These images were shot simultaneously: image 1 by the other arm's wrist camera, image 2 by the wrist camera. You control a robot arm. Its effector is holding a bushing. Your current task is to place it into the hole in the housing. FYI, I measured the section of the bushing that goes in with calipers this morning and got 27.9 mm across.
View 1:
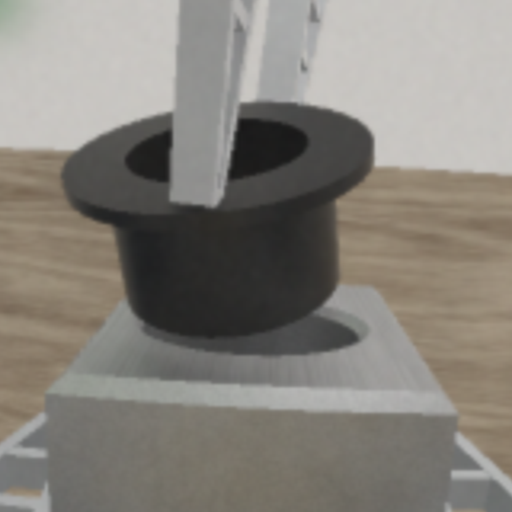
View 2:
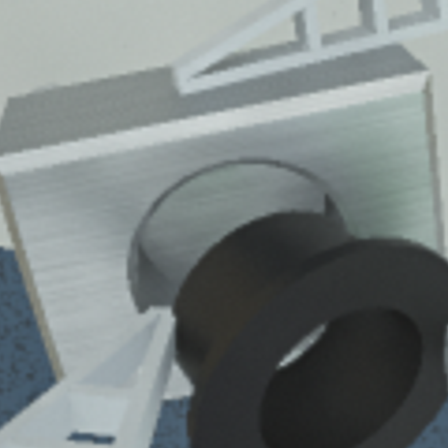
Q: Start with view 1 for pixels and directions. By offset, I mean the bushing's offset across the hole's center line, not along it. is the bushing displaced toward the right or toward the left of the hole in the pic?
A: toward the left
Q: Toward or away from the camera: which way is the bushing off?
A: Toward the camera
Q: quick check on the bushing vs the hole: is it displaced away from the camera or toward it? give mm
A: toward the camera, 1.5 mm
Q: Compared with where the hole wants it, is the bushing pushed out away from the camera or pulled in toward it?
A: Pulled in
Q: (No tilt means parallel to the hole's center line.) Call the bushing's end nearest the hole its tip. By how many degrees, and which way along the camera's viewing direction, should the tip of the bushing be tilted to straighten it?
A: 18° toward the camera
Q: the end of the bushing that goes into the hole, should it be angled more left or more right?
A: left
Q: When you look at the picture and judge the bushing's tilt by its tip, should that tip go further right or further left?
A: The tip should go further left.
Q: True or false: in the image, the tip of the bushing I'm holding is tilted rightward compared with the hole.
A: True
